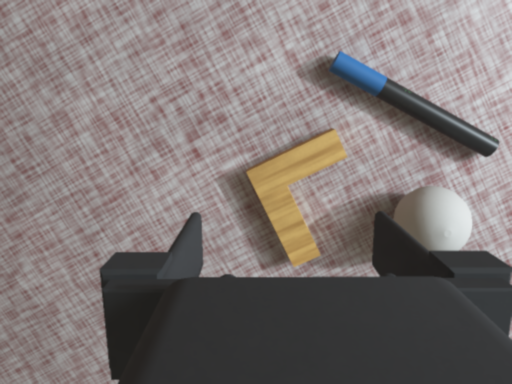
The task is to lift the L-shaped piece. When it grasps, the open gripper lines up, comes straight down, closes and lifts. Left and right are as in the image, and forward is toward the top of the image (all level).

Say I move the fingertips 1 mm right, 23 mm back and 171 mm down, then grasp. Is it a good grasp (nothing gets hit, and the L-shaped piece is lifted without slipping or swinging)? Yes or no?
Yes

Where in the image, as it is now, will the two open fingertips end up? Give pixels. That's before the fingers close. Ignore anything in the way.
[235, 196] and [313, 195]

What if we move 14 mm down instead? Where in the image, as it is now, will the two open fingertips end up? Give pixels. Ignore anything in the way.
[206, 228] and [361, 227]

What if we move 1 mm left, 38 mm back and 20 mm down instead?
[208, 305] and [350, 305]

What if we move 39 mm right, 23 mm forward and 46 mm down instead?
[298, 162] and [432, 161]

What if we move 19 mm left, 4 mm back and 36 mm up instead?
[121, 292] and [339, 291]
